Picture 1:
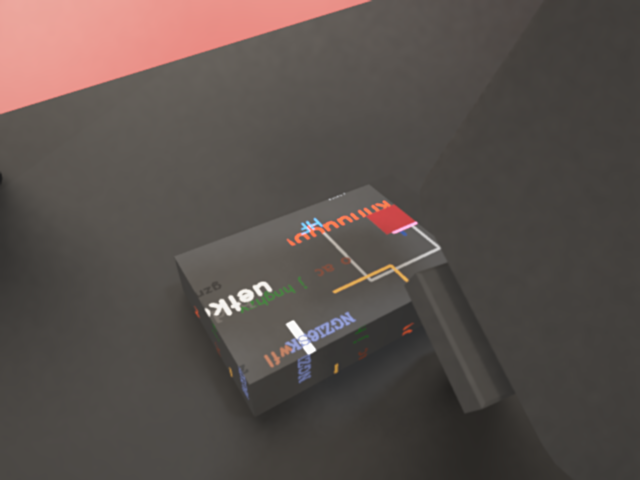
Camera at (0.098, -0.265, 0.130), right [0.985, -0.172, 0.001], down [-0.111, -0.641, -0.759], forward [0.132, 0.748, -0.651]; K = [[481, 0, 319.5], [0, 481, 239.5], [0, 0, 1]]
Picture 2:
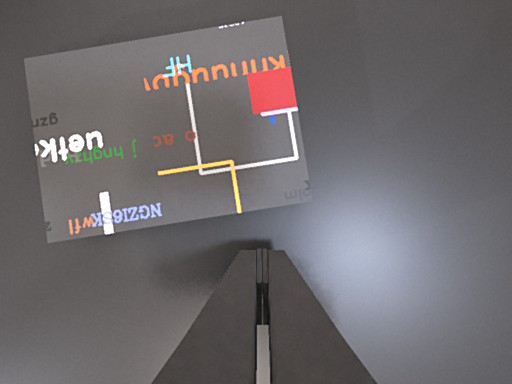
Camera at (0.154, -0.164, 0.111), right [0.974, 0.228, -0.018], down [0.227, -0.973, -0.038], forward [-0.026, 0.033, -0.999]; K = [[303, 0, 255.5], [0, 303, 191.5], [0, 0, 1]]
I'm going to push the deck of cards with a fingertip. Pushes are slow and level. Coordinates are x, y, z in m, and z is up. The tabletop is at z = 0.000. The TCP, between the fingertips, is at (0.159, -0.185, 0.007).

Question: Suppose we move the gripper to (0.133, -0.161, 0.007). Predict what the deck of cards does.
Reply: It slides along with almost no turn.

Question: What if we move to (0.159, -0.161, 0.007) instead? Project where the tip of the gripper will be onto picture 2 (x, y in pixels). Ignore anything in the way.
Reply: (277, 201)

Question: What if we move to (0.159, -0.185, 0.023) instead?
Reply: (262, 280)

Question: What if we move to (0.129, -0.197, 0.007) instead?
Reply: (167, 281)

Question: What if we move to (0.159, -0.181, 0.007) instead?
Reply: (264, 258)

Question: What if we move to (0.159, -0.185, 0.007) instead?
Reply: (260, 268)
